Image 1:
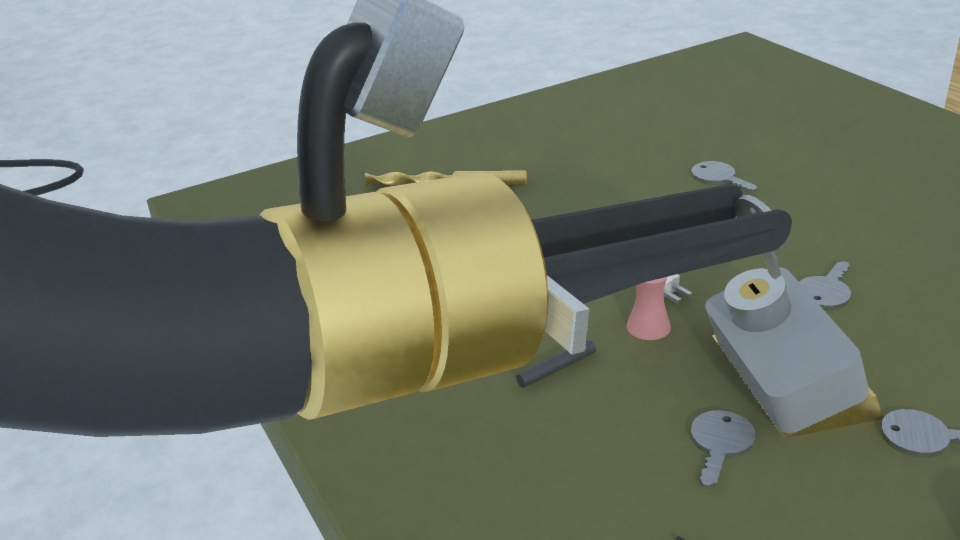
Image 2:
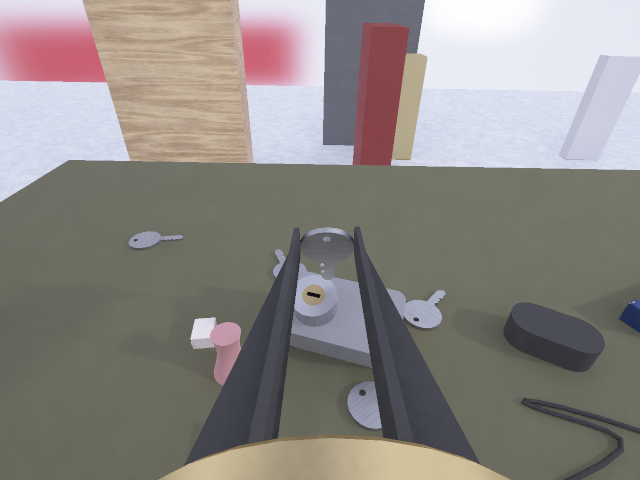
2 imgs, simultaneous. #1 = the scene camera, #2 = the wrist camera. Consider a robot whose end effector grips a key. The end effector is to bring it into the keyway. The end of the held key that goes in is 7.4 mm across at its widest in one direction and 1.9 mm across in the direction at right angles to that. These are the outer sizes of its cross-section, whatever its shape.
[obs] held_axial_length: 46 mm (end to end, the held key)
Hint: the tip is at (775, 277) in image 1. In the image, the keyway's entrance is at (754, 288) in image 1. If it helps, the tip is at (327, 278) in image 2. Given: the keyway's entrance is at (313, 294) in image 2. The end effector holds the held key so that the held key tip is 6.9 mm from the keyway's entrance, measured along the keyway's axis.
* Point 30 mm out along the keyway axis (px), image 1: (738, 238)
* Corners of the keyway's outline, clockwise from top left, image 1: (747, 285), (752, 283), (760, 292), (755, 294)
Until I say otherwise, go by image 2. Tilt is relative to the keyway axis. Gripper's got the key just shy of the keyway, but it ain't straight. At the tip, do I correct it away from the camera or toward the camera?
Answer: Toward
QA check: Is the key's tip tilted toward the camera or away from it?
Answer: The tip is tilted 2.4° away from the camera.
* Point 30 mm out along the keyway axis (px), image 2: (307, 266)
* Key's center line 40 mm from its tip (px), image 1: (756, 210)
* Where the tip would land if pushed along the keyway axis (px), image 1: (778, 288)
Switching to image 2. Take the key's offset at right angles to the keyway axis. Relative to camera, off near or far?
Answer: Far
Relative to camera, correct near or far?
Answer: Near
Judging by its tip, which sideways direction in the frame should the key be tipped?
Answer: Right
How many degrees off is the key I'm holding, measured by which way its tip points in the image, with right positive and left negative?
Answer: -3.1°
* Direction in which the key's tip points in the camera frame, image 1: [0.38, 0.69, 0.61]
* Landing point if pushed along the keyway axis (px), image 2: (328, 284)
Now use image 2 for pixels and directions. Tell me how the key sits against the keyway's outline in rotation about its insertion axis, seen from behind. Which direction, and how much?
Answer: Counterclockwise, 16.3 degrees
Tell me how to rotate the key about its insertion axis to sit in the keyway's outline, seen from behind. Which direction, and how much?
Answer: Clockwise, 16.3 degrees
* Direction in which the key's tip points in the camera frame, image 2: [0.03, 0.58, 0.81]
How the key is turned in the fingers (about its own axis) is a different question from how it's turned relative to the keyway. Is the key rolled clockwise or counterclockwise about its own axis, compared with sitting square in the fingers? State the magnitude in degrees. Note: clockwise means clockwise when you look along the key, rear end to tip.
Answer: Clockwise, 0.6°
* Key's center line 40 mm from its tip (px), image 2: (326, 237)
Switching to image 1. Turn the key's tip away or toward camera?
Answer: toward
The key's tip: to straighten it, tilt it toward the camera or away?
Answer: Toward, by 3.9°.
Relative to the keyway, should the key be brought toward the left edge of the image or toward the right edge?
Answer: It should be brought toward the left edge.
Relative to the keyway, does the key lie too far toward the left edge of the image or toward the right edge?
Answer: It lies too far toward the right edge.
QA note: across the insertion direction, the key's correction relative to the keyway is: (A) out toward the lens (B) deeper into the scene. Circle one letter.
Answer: B
